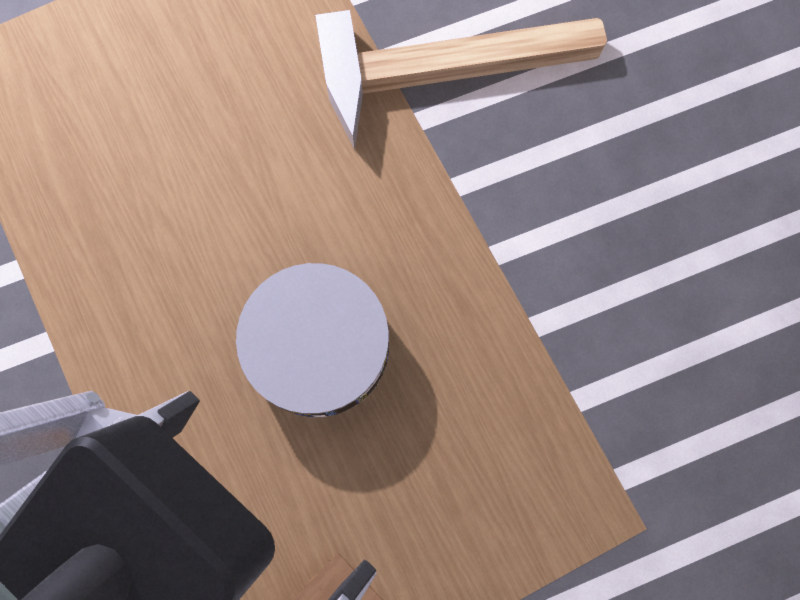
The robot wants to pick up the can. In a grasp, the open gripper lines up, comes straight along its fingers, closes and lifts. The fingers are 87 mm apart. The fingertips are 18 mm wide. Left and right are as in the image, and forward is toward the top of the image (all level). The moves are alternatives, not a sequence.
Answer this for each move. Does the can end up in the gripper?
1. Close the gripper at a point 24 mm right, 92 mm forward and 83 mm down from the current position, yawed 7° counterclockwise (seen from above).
No
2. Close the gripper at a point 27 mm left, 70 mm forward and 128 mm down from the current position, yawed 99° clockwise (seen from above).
No
